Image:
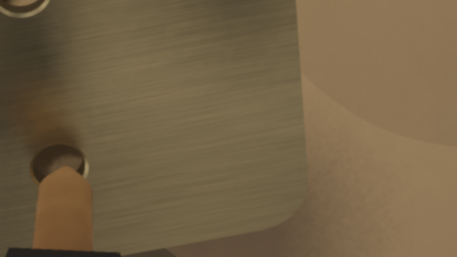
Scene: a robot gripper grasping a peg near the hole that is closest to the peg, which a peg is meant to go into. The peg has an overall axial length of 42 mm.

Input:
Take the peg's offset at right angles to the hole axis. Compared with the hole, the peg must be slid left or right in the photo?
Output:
Left
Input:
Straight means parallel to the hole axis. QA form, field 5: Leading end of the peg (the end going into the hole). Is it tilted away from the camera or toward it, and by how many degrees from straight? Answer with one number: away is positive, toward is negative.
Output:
-4°
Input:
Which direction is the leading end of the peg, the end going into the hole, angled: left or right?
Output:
right
